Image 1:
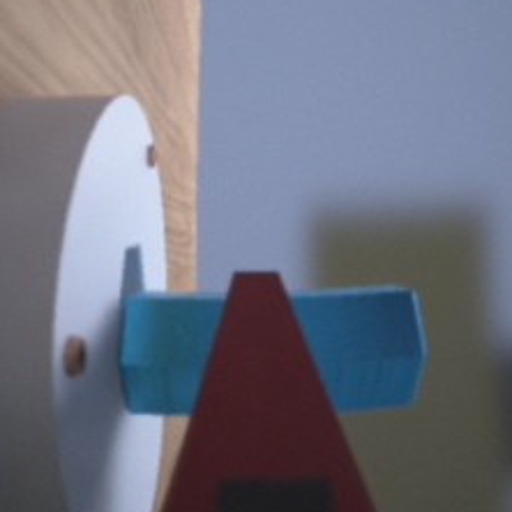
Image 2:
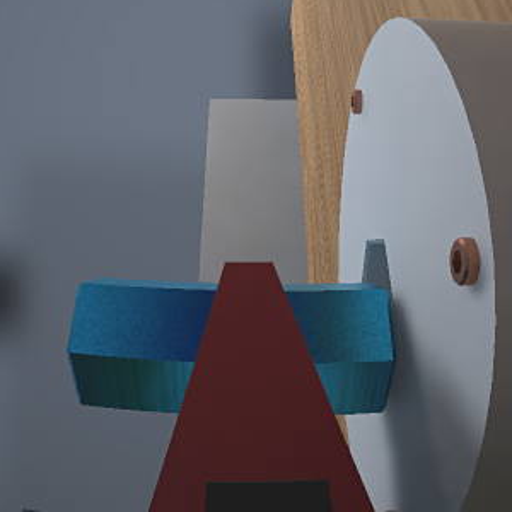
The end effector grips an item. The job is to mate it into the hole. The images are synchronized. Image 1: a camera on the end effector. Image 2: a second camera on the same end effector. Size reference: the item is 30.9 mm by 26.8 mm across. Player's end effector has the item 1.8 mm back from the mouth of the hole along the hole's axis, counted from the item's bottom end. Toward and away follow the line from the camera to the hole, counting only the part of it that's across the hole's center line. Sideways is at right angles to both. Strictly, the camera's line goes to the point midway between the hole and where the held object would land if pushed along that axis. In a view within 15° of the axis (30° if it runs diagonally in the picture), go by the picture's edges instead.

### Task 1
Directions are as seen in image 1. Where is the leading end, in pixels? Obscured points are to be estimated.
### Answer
(130, 349)
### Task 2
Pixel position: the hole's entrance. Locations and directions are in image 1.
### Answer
(133, 307)
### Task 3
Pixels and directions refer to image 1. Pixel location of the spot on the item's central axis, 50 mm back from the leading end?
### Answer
(347, 347)
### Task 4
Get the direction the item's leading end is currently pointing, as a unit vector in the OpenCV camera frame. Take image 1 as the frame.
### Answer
[-1.00, 0.01, -0.03]
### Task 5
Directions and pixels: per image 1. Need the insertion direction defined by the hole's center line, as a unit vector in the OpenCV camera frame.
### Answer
[-1.00, 0.00, -0.02]
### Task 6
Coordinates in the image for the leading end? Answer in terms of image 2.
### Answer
(380, 344)
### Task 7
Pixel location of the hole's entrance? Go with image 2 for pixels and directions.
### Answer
(374, 306)
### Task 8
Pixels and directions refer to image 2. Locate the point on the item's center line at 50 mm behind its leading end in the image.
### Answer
(149, 343)
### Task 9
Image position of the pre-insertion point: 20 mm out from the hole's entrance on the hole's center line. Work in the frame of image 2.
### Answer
(292, 308)
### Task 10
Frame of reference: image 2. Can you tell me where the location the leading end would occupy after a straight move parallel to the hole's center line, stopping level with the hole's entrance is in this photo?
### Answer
(388, 344)
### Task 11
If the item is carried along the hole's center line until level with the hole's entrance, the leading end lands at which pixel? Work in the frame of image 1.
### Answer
(123, 349)
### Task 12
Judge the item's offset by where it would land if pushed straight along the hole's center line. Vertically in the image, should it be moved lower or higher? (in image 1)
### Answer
Higher
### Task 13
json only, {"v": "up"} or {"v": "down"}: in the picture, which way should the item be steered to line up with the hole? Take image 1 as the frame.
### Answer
{"v": "up"}
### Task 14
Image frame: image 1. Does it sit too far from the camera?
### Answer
No.
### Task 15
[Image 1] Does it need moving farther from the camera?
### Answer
Yes.
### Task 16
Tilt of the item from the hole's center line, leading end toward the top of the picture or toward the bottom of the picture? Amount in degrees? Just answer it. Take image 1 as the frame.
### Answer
down, 1 deg
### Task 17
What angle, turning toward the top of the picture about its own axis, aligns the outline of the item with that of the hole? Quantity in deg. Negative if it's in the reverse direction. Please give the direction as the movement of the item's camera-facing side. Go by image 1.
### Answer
-1
